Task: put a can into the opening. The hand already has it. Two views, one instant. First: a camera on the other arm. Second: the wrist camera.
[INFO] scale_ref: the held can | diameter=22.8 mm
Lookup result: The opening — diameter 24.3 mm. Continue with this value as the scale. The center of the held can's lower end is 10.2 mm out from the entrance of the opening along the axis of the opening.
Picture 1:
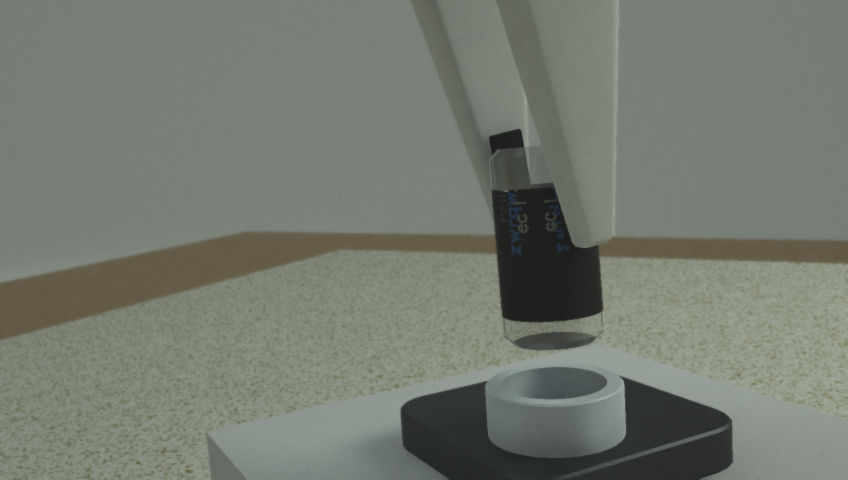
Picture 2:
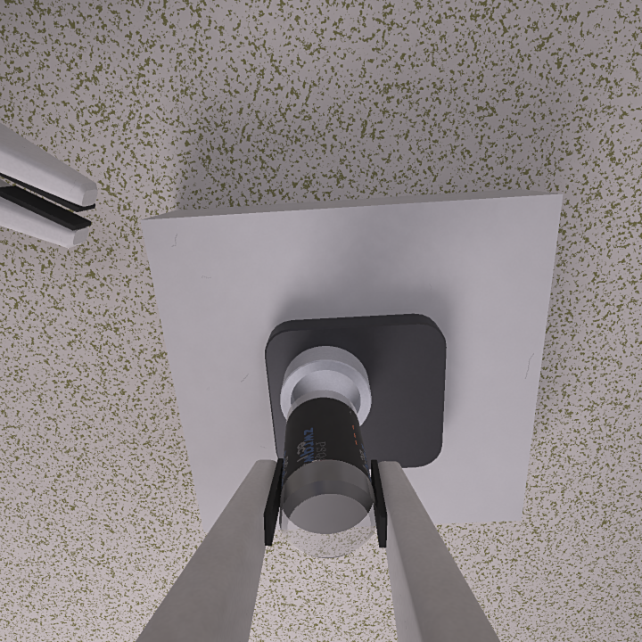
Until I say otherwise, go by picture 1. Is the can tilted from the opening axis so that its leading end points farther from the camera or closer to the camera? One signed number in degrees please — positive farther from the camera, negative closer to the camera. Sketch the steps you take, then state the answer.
If it were straight, the can would be seen about 75° from end-on
It's seen about 77° from end-on
Its back end leans 77 - 75 = 2° farther from the camera, so its leading end points closer to the camera
Answer: -2

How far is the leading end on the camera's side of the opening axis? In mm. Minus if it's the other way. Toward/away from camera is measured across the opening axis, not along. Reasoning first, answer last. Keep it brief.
Picture 1: leading end at (554, 340), opening at (553, 382)
Picture 2: leading end at (322, 417), opening at (325, 401)
Let g be the gap along the axis, d the offset away from picture 1's camera, and s the offset to the right in picture 1
s ≈ 0.6 mm
In picture 1 it looks 9.4 mm out along the axis: 0.95 g + 0.3 d = 9.4
In picture 2 it looks -1.1 mm across the axis (right is positive): 0.85 d - 0.52 s = -1.1
Solving: g = 10.2 mm, d = -0.9 mm
Answer: 0.9
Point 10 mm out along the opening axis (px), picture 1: (551, 340)
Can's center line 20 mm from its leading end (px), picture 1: (547, 254)
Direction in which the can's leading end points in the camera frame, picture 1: [0.09, 0.99, 0.10]
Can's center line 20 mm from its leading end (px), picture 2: (324, 457)
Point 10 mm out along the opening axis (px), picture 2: (325, 417)
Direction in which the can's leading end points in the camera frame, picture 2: [-0.04, -0.34, 0.94]
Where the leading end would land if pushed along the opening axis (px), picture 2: (322, 401)
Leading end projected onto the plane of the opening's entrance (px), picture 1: (556, 383)

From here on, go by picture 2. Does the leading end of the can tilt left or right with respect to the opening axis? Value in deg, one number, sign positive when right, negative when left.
-3

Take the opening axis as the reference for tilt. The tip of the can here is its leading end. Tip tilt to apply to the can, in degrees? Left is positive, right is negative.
-3°
